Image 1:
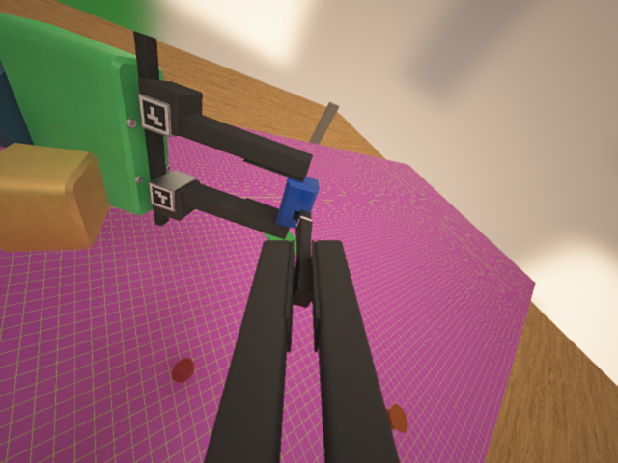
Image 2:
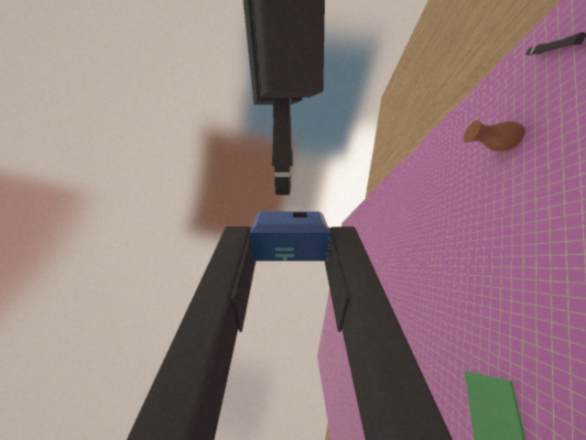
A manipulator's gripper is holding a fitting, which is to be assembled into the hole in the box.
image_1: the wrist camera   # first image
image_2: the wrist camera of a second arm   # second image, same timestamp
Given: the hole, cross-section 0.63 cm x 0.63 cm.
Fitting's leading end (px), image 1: (304, 214)
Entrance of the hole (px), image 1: (298, 216)
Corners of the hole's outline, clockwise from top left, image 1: (294, 210), (304, 213), (301, 221), (292, 219)
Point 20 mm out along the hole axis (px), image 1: (297, 234)
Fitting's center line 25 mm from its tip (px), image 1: (303, 241)
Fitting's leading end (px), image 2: (283, 193)
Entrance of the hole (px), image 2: (300, 214)
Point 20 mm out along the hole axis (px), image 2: (301, 169)
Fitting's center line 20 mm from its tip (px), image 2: (282, 143)
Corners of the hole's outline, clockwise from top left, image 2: (292, 212), (306, 212), (307, 217), (293, 217)
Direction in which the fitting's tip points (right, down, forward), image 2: [0.00, 0.92, 0.40]
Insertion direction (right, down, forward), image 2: [0.00, 0.92, 0.40]
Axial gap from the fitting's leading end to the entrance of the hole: 9 mm
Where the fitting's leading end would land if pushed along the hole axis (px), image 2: (283, 213)
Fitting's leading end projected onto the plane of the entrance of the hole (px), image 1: (304, 206)

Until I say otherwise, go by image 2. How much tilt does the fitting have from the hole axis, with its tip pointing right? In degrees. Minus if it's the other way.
0

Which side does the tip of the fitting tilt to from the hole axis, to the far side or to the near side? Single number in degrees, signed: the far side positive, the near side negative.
0

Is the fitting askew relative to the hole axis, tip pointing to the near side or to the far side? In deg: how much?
0°

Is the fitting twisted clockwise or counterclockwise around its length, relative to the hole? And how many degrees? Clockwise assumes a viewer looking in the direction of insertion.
6° clockwise

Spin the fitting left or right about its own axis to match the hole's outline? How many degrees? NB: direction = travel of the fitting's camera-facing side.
6° right

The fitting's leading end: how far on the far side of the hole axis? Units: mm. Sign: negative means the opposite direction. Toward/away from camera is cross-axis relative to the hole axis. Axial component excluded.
+2

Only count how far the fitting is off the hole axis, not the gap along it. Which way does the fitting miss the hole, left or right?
left

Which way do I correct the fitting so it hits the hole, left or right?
right

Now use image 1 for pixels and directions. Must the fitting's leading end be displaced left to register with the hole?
Yes

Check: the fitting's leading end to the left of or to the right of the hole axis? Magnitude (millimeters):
3 mm right

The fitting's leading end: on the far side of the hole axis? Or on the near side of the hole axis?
Near side

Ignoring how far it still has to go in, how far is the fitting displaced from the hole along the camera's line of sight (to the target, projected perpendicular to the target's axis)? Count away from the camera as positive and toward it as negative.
-7 mm
